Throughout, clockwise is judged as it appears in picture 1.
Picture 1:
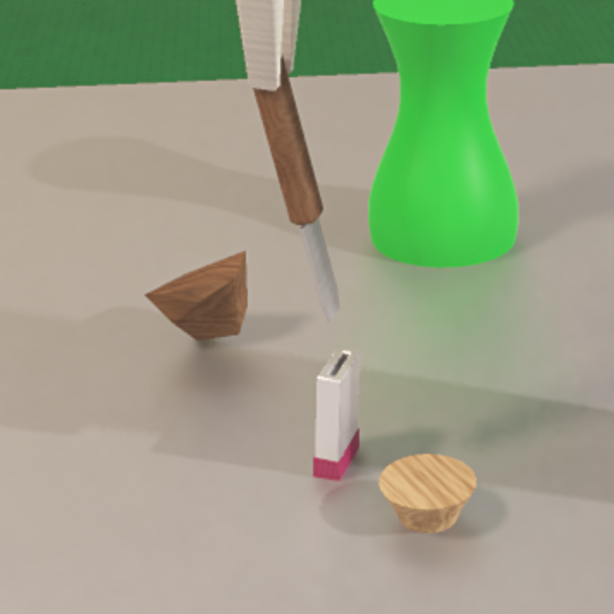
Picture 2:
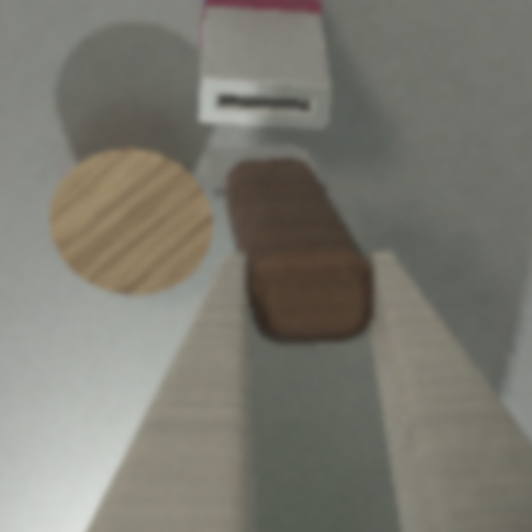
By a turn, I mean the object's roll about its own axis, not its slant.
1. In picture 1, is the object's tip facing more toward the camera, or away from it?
away
